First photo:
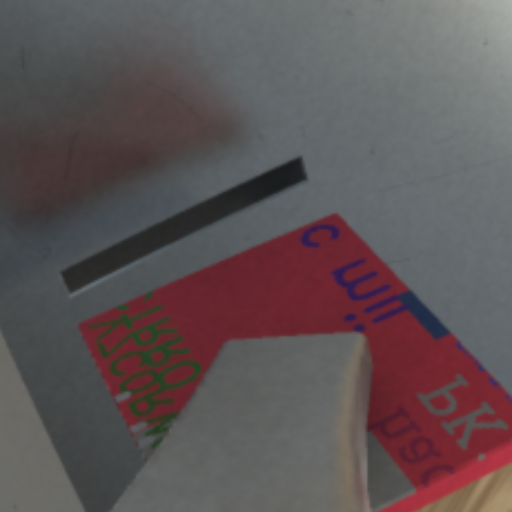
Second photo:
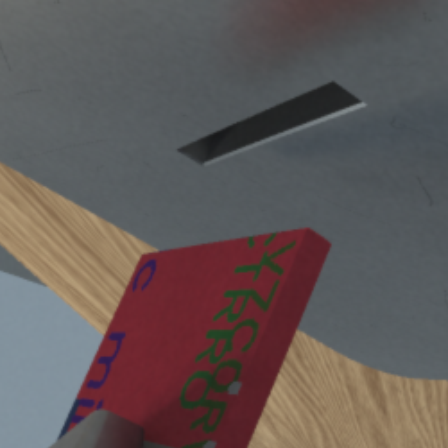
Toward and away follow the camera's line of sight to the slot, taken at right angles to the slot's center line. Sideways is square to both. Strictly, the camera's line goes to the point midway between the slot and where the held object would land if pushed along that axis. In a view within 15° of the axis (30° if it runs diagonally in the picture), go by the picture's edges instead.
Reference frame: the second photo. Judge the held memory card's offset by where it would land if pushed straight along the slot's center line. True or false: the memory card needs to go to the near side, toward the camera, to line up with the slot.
False
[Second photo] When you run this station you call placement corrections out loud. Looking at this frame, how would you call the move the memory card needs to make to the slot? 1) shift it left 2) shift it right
1
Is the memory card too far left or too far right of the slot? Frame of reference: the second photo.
right
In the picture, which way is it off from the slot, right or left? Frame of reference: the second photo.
right
